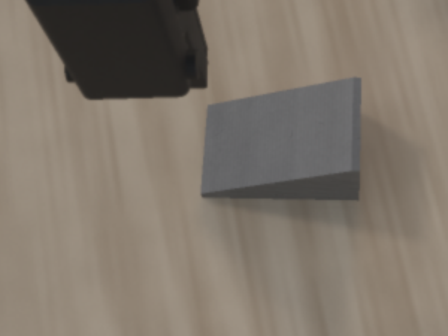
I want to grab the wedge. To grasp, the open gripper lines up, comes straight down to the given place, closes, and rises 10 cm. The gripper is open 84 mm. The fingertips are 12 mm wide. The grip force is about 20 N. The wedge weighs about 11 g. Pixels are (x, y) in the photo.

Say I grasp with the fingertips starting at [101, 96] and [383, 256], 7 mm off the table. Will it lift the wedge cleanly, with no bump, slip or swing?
No.
